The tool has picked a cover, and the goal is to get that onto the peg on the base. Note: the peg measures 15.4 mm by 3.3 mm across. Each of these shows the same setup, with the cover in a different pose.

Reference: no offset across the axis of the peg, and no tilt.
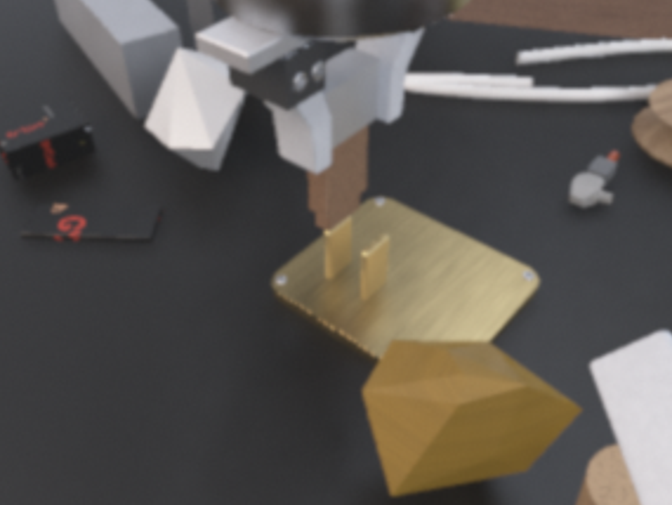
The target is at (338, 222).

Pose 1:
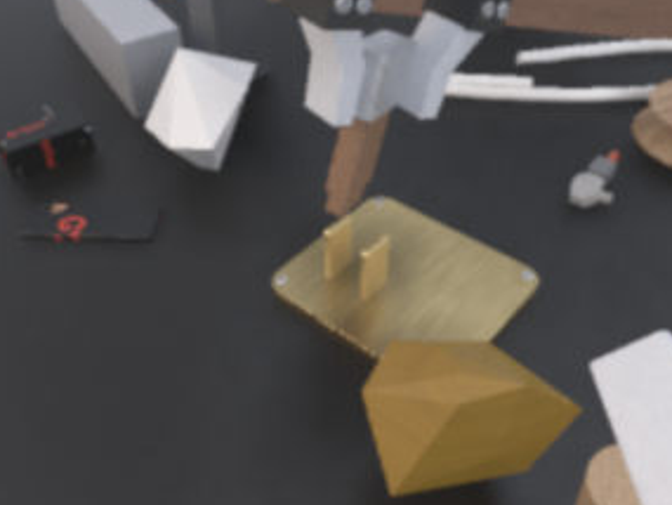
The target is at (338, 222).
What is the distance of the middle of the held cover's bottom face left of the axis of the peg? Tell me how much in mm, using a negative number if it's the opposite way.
-2
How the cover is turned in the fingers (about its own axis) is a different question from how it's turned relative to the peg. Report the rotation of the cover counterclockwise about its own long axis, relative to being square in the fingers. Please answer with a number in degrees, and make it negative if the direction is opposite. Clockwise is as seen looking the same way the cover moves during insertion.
29
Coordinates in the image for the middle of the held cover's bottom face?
(343, 205)
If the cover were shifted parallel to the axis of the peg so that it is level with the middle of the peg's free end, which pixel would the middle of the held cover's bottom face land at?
(343, 226)
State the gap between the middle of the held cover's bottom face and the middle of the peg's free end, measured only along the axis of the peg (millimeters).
11

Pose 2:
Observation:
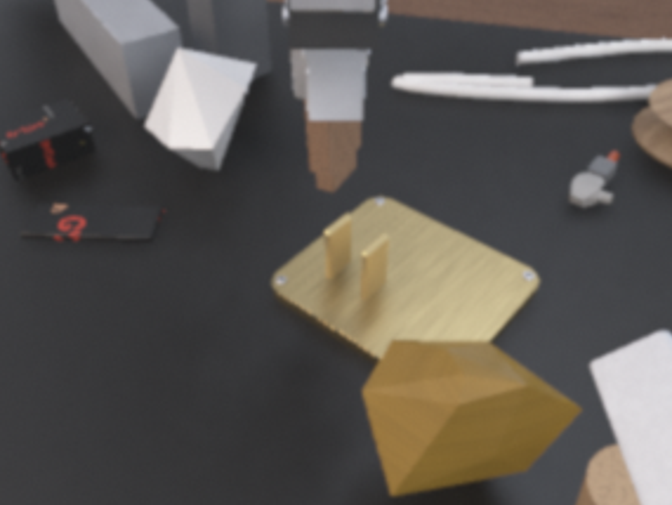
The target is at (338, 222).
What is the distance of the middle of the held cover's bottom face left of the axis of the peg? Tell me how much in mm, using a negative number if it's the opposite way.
0
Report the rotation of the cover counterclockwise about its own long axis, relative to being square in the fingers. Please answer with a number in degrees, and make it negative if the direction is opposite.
-26
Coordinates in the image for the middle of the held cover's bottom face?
(337, 176)
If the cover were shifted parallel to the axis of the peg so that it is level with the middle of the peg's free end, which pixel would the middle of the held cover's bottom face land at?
(337, 219)
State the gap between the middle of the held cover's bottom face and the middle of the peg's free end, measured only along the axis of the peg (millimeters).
22

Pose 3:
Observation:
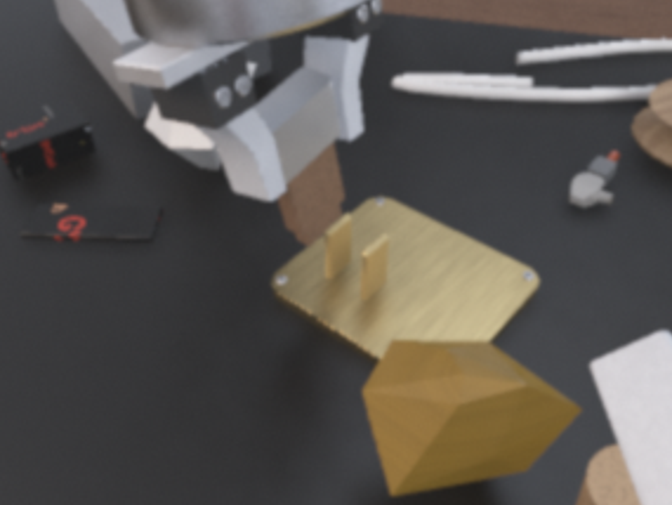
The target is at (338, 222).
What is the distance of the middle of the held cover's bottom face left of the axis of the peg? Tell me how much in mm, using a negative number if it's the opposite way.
7
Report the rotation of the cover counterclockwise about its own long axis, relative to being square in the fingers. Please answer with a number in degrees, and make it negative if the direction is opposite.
-4
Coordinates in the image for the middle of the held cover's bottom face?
(319, 227)
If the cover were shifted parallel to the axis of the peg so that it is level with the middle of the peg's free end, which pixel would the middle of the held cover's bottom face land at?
(320, 236)
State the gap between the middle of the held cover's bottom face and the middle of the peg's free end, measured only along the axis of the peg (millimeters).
5

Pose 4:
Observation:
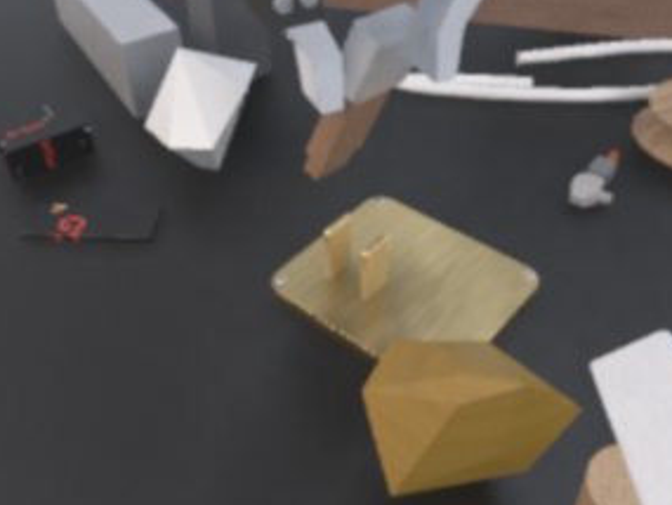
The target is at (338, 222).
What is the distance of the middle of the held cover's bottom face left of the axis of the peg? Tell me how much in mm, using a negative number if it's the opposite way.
5
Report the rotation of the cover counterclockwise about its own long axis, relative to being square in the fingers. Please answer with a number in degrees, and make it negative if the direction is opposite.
25
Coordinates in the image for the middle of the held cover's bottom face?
(325, 166)
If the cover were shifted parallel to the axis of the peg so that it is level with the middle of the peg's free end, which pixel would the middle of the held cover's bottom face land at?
(326, 215)
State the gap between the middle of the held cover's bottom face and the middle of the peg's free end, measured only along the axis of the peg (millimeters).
25

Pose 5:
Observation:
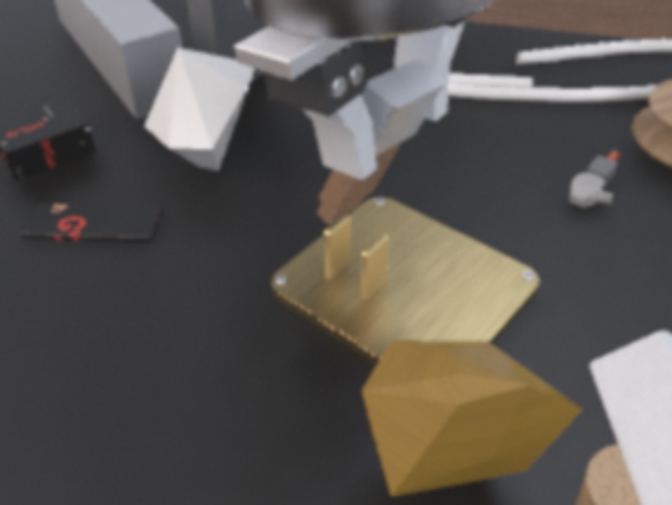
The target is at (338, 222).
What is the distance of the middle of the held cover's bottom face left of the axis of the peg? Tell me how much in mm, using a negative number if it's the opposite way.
0
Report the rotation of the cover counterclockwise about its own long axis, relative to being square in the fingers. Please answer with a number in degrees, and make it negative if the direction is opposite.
-2
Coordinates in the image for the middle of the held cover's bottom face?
(338, 210)
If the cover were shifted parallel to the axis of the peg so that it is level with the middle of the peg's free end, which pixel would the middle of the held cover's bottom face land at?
(338, 222)
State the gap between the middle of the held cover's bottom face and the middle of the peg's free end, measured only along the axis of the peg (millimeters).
7

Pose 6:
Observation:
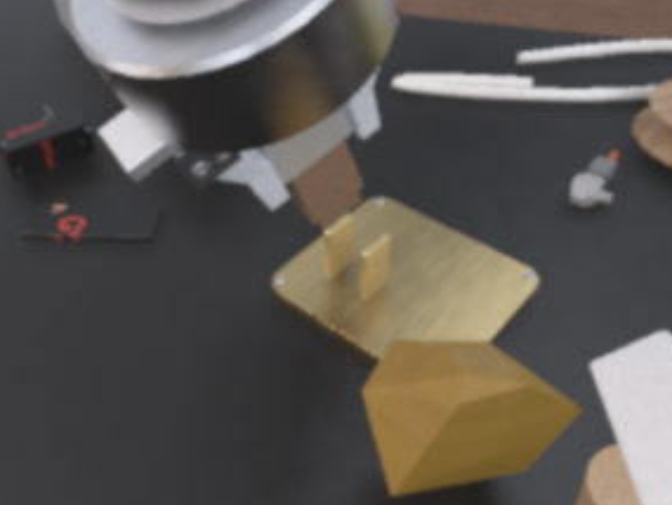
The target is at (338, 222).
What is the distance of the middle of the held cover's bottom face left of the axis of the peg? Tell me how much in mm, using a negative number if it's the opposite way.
0
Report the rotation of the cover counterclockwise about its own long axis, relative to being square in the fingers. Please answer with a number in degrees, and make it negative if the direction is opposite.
0
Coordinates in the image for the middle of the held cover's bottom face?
(338, 210)
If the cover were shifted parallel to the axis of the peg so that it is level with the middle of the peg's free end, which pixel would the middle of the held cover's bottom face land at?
(338, 222)
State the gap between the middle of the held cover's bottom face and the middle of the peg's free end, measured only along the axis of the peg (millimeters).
7
